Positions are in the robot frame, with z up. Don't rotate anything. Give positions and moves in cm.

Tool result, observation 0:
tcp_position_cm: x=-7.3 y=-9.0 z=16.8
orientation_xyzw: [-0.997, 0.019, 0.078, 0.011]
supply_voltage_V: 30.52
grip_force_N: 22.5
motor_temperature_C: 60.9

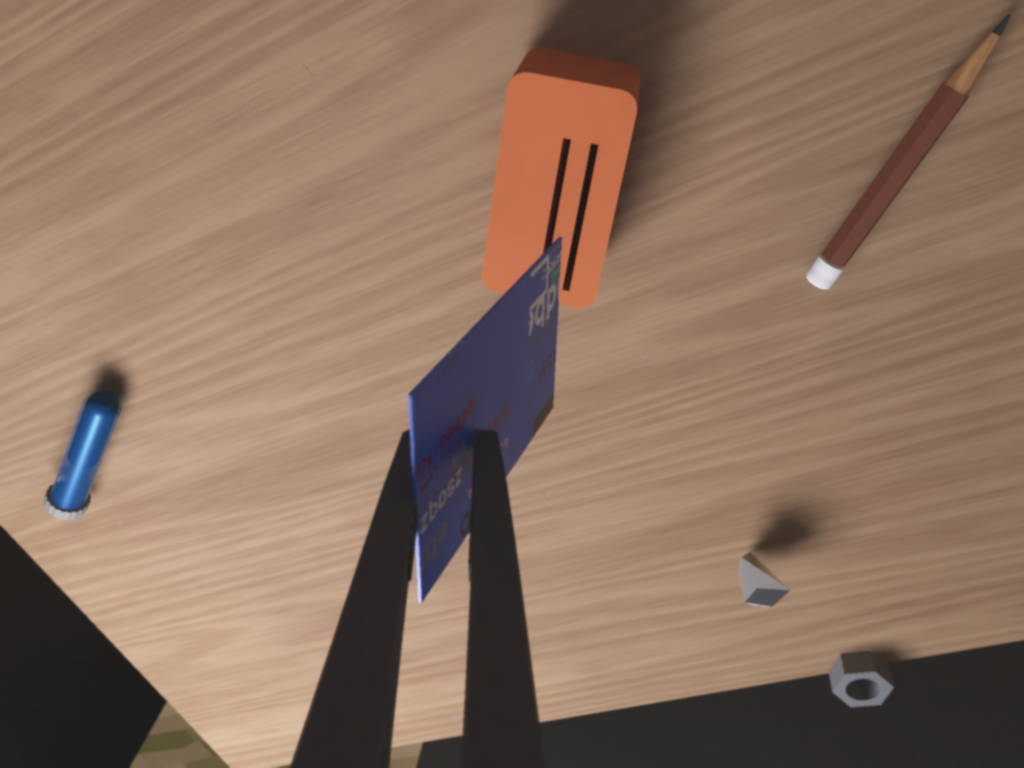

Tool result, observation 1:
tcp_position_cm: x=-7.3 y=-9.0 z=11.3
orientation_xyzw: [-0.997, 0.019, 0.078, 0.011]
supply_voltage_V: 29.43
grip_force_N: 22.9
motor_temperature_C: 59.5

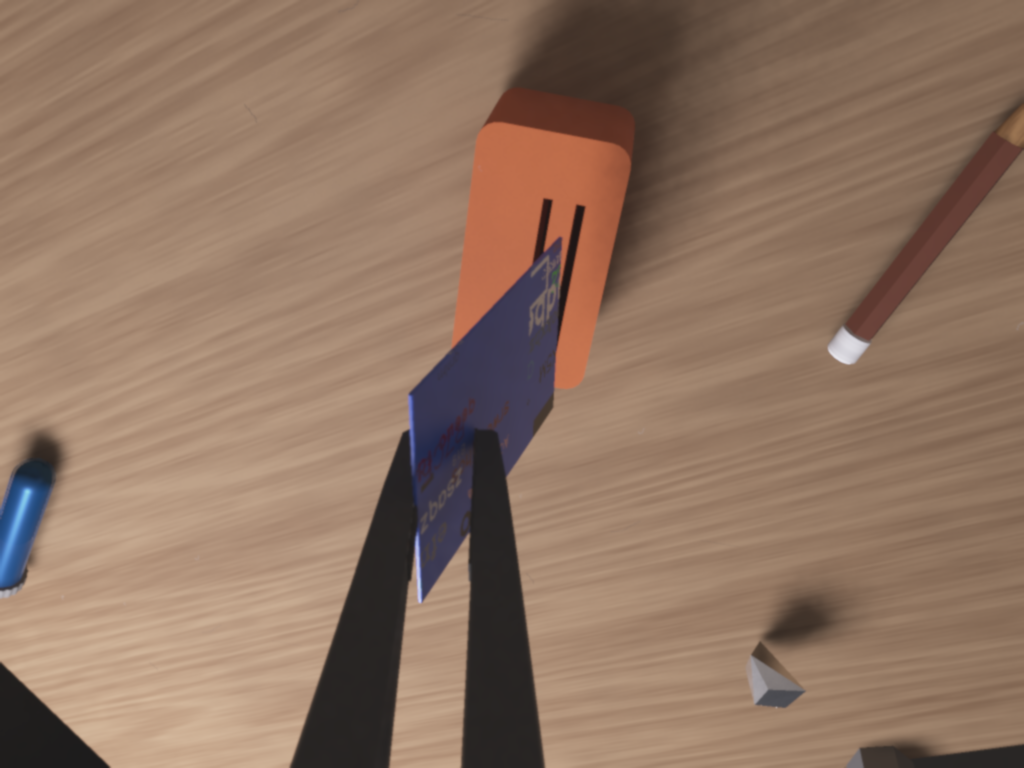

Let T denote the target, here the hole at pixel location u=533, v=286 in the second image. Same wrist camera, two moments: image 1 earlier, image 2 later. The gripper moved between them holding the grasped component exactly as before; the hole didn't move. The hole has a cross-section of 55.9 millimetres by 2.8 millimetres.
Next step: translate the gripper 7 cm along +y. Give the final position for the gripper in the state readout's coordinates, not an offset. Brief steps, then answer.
Now at x=-7.3 y=-9.0 z=11.3
Move by x=0.0 y=7.0 z=0.0
x: -7.3 + 0.0 = -7.3
y: -9.0 + 7.0 = -2.0
z: 11.3 + 0.0 = 11.3
So: x=-7.3 y=-2.0 z=11.3
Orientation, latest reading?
[-0.997, 0.019, 0.078, 0.011]
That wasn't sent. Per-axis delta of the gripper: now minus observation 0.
x=0.0 y=0.0 z=-5.5
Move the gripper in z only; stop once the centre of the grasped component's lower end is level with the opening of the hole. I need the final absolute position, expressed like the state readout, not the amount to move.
x=-7.3 y=-9.0 z=9.3
